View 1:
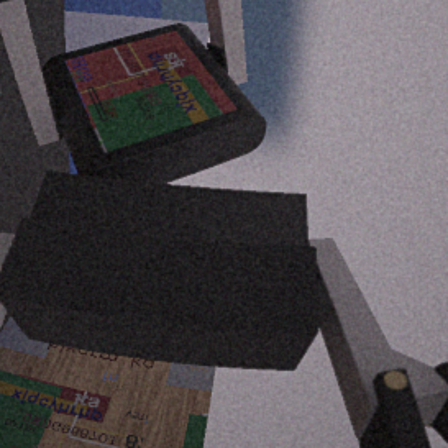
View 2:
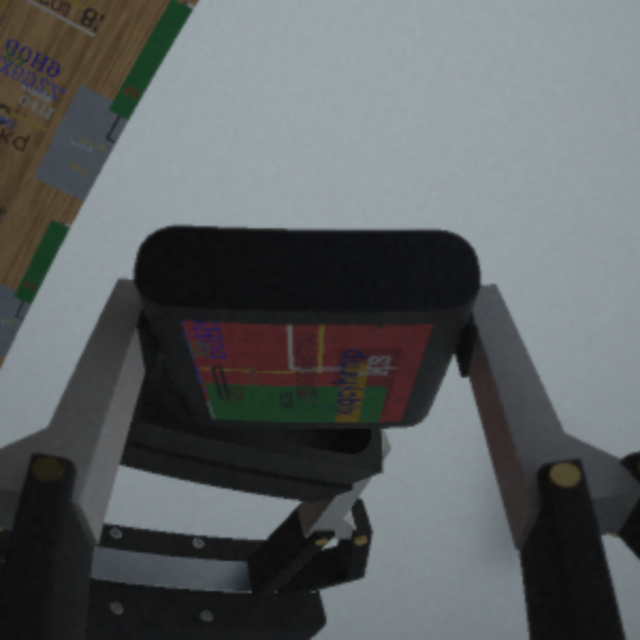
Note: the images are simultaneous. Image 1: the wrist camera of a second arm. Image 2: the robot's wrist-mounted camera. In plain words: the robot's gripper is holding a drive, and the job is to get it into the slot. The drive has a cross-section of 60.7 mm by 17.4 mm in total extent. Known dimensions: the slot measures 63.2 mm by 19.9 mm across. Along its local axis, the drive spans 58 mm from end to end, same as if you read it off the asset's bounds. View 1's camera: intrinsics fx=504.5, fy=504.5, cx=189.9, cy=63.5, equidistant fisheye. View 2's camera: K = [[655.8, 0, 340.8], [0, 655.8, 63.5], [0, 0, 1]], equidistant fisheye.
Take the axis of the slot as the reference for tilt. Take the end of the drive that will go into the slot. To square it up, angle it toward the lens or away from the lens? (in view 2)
Toward the lens

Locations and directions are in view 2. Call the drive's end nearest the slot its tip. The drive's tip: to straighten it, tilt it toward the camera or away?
Toward, by 25°.

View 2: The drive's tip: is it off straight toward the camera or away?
Away, by 25°.

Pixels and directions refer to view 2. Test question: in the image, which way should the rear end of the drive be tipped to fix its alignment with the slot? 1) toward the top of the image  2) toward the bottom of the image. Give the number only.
2

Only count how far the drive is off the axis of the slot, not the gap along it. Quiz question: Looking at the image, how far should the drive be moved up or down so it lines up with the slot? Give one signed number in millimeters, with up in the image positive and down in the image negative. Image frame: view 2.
+2 mm

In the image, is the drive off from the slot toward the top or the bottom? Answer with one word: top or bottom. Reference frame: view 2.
bottom

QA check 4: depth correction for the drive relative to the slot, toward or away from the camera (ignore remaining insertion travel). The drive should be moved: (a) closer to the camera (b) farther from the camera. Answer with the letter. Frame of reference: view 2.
b
